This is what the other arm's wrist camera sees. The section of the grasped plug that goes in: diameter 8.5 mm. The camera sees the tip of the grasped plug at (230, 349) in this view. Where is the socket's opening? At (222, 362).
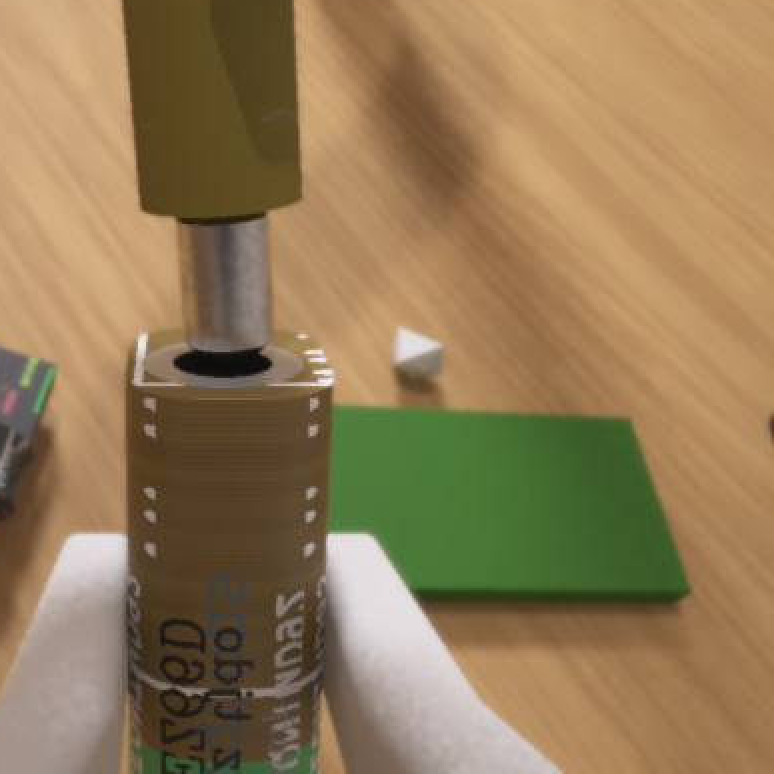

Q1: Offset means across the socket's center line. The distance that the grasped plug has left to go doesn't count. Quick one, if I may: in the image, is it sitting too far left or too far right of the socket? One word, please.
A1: right

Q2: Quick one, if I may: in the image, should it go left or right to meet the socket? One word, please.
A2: left

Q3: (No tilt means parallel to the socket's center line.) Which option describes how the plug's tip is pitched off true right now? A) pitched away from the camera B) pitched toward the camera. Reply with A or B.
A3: A

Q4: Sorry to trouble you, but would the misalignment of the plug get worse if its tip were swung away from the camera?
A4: Yes

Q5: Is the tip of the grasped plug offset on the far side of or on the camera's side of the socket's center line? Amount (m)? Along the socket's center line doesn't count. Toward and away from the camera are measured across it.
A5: Far side, 0.0024 m

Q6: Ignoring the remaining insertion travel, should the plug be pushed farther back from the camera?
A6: No.

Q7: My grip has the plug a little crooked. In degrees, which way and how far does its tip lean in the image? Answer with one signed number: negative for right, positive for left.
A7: -4°

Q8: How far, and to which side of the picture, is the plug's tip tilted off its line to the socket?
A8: 4° to the right

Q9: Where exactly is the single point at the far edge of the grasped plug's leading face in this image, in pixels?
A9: (230, 340)

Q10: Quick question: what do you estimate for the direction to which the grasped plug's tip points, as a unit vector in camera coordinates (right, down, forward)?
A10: [0.08, 0.96, 0.26]

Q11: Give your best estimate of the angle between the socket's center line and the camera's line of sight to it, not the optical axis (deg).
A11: 73°

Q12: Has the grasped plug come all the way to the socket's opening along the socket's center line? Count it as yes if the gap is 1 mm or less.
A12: Yes

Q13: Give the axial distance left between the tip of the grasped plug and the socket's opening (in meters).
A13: 0.0005 m

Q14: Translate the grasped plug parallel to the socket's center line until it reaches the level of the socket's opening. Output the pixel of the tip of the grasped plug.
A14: (230, 355)
